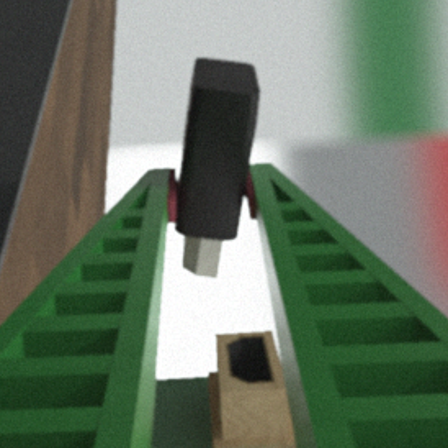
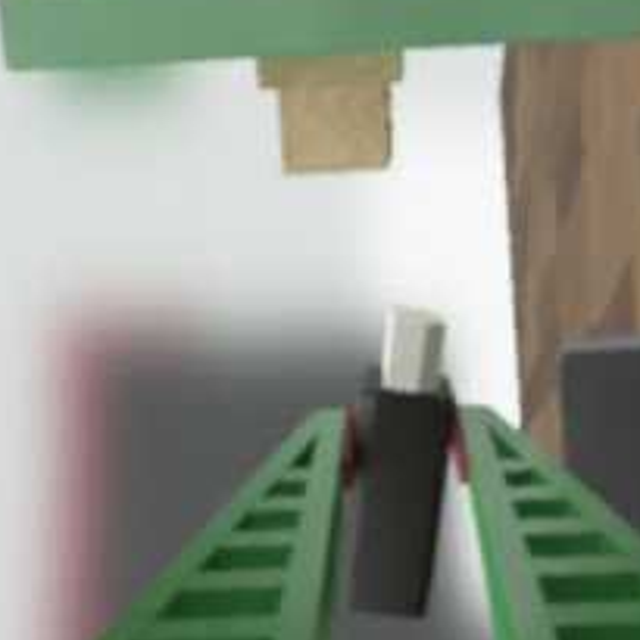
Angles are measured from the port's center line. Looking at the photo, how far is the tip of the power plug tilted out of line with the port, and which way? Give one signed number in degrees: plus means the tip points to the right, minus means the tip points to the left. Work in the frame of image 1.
-10°
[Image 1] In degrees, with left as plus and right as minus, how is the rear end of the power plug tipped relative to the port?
-10°
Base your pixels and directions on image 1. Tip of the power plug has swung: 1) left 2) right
1
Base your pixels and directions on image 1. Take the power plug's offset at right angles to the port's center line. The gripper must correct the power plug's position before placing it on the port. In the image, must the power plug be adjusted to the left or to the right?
To the right
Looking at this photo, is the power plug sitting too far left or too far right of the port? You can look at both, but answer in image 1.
It's sitting too far left.
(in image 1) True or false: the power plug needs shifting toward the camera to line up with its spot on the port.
True
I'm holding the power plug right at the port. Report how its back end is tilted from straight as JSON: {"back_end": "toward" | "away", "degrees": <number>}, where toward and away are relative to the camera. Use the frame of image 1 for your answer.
{"back_end": "toward", "degrees": 8}
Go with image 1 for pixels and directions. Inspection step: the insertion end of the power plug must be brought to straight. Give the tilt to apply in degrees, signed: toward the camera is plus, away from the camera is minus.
8°
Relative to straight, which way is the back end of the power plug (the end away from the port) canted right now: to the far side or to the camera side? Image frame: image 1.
Camera side
